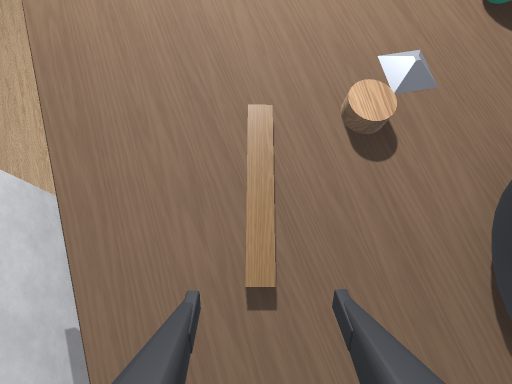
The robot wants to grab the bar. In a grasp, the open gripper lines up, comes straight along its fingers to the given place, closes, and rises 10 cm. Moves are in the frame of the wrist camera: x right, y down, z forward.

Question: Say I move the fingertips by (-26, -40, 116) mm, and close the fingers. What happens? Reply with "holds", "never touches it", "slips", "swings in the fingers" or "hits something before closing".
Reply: hits something before closing
